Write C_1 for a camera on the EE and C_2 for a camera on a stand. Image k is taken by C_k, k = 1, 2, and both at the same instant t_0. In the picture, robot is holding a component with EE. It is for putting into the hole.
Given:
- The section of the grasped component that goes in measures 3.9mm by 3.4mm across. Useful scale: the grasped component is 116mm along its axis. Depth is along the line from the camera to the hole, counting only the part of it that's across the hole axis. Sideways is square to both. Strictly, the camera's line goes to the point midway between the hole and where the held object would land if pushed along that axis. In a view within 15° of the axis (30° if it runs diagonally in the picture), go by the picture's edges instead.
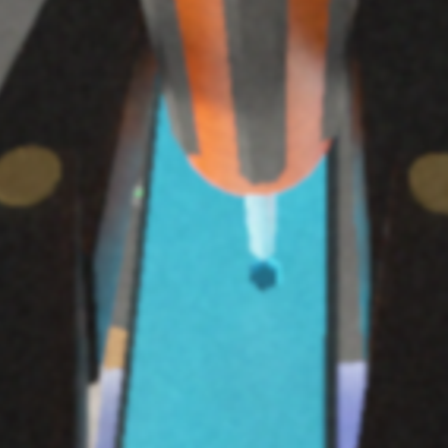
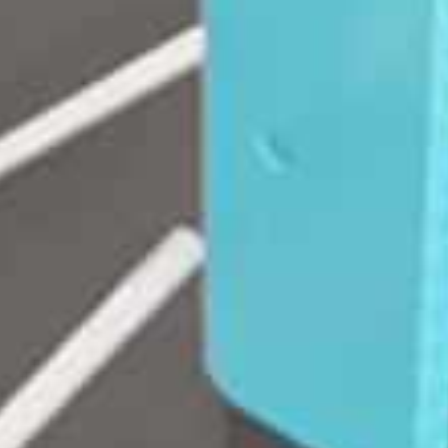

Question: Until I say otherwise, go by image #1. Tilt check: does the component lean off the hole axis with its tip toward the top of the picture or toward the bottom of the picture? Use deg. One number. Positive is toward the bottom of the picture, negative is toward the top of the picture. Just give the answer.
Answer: -1.0
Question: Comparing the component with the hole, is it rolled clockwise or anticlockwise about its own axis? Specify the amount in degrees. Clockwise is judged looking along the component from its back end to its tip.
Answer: Unclear from this view: probably between 24.0° clockwise and 4.0° anticlockwise. A closer look or another angle would help.
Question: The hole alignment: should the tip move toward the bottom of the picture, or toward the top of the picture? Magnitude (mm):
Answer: Down, 0.3 mm
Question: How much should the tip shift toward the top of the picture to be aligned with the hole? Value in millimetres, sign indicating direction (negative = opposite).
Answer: -0.3
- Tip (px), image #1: (263, 245)
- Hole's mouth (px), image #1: (264, 273)
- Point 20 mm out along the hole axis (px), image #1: (262, 237)
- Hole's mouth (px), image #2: (275, 151)
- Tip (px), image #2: (191, 242)
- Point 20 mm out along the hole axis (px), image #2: (159, 274)
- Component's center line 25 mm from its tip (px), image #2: (42, 397)
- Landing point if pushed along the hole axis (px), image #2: (275, 153)
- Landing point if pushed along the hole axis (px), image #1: (264, 271)
